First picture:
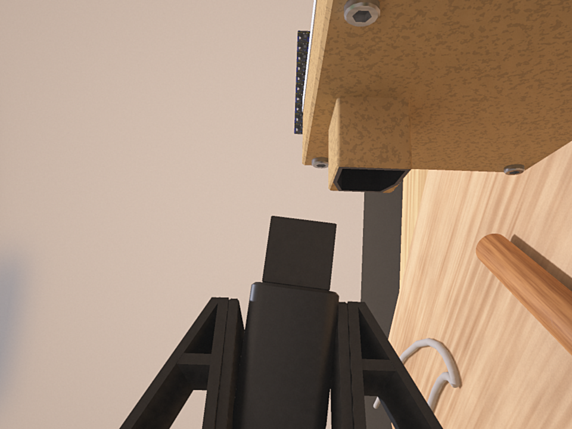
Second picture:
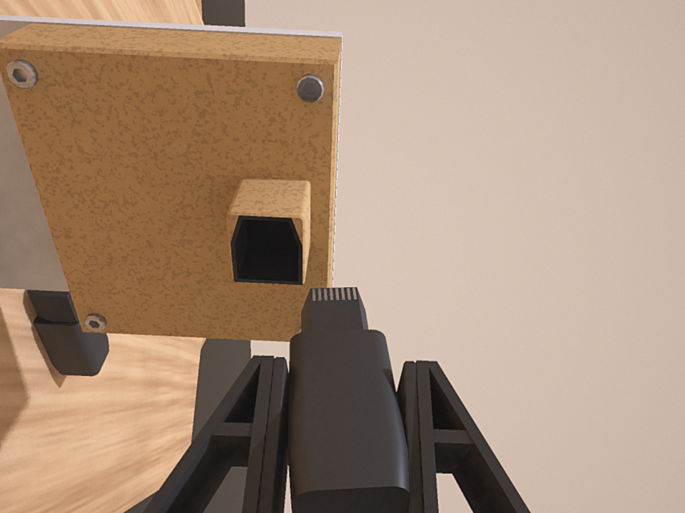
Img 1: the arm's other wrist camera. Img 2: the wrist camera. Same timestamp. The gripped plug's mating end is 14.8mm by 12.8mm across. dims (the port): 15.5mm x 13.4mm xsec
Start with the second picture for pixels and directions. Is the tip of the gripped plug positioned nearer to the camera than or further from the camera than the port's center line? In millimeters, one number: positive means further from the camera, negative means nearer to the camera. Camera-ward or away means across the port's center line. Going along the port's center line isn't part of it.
4.2
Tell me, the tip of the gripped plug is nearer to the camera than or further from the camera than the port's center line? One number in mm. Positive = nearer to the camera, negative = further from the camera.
-4.2
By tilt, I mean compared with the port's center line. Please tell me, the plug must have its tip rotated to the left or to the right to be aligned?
To the right.
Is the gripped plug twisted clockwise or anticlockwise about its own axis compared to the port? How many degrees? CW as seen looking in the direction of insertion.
1° anticlockwise
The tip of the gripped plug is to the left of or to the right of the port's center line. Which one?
right
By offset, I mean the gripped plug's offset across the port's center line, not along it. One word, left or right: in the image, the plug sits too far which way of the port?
right
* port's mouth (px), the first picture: (367,180)
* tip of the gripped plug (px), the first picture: (302,227)
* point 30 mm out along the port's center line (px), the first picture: (368,315)
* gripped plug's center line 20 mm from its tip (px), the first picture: (290,325)
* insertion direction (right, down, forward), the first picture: [0.03, -0.97, 0.24]
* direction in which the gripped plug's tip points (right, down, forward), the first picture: [0.13, -0.96, 0.24]
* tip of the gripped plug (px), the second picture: (333,315)
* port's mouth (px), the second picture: (266,251)
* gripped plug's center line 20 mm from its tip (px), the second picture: (340,394)
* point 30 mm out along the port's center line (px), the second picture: (241,353)
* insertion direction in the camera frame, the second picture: [0.03, -0.58, 0.82]
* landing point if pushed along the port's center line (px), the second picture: (335,277)
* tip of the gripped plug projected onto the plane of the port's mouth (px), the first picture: (303,169)
